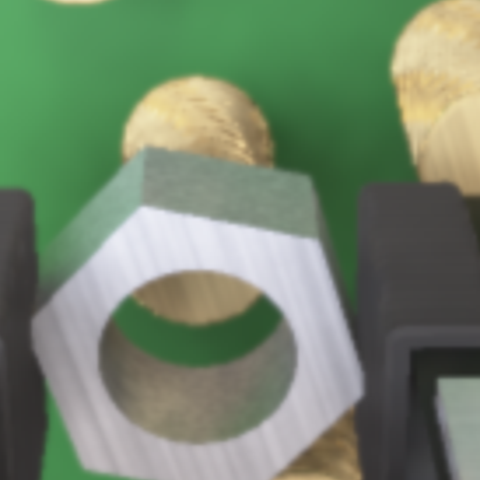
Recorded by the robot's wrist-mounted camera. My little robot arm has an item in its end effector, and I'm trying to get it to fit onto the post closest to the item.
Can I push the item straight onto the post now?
Yes. It's lined up and straight, so slide it straight on.
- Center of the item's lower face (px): (198, 286)
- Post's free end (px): (196, 253)
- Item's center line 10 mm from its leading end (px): (197, 338)
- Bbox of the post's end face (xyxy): [119, 183, 272, 321]
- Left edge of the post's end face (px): (119, 253)
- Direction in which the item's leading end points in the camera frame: [0.00, -0.45, 0.89]
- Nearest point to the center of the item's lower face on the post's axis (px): (196, 286)
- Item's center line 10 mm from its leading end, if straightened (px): (197, 338)
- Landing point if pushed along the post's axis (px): (198, 253)
